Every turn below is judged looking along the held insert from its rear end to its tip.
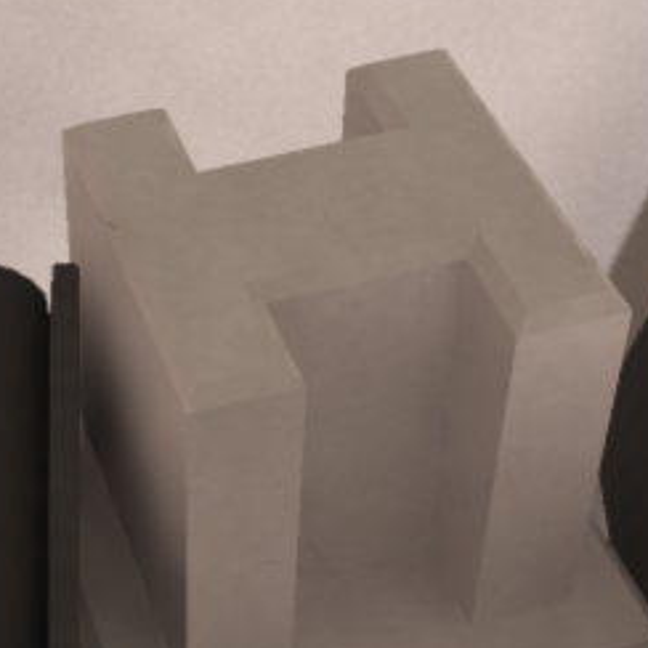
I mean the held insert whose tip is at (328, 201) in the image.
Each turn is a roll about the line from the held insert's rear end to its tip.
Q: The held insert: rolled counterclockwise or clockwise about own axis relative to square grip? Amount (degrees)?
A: 14.9° clockwise
